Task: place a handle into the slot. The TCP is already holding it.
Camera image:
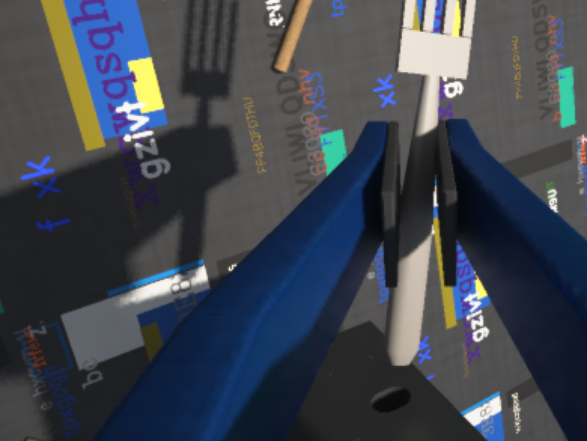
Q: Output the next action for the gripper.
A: Tilt the handle's rear end 12° left and 9° towards the camera, pivoting on its leading end. Twist it 7° counterclockwise, as seen from its rear end. Move the handle 3 mm left and 3 mm towards the camera. Then guide it straight in.

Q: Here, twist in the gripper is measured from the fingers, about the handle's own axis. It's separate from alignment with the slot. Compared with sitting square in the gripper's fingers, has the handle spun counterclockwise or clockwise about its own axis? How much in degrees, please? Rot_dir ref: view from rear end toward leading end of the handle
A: Counterclockwise, 25°

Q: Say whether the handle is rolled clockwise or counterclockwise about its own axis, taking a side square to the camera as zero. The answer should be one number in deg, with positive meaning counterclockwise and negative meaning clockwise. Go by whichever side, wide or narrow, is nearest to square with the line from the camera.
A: 26

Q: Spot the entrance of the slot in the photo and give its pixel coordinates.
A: (391, 399)

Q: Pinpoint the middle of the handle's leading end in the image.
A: (399, 361)

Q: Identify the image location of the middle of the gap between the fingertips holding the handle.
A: (417, 158)

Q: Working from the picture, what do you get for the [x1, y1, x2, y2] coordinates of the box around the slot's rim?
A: [371, 386, 410, 412]

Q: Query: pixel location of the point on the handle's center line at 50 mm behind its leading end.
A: (420, 168)

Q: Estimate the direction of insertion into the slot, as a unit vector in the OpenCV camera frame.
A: [0.09, 0.96, 0.25]

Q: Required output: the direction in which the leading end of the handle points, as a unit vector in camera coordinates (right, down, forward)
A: [-0.10, 0.99, 0.09]

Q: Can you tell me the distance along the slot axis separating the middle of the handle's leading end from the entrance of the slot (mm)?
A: 9 mm

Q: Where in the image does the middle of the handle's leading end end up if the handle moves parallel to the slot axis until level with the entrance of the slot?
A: (402, 390)

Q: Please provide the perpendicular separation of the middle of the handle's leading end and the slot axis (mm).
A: 4 mm
